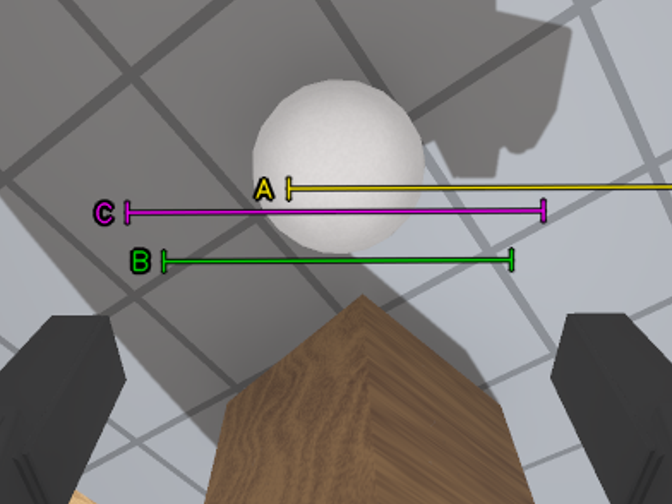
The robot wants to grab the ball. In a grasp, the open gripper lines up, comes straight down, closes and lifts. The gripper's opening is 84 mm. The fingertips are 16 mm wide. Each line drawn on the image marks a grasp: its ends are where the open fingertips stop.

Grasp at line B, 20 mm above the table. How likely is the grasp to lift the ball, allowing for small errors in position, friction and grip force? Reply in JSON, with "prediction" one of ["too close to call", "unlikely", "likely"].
{"prediction": "unlikely"}
